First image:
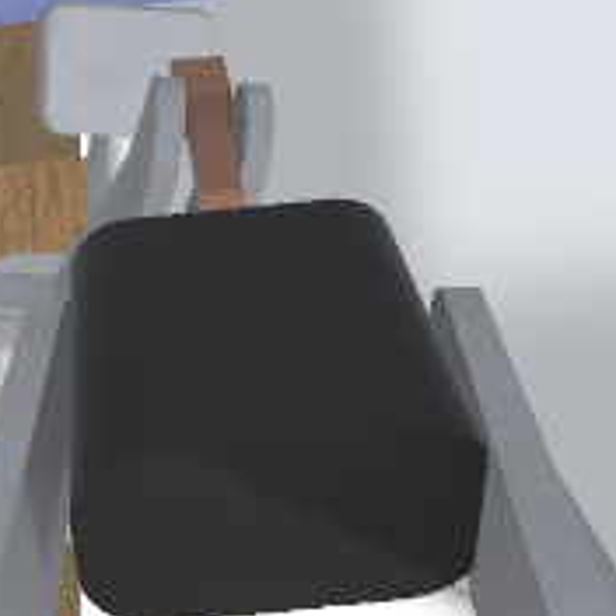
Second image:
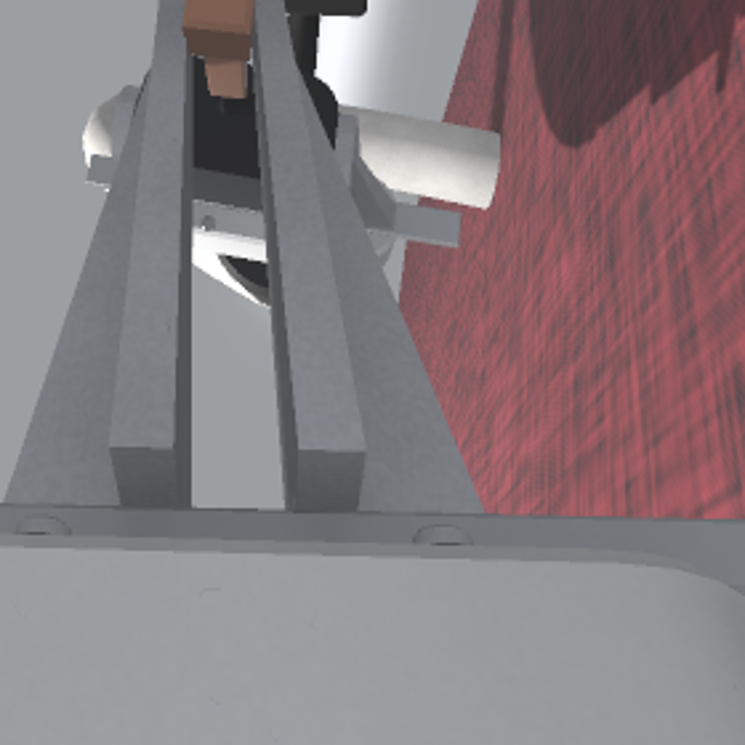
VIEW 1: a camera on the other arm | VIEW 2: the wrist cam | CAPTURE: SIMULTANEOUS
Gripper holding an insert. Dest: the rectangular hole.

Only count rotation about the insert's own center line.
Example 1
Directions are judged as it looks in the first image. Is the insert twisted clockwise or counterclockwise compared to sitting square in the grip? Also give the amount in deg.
9° counterclockwise
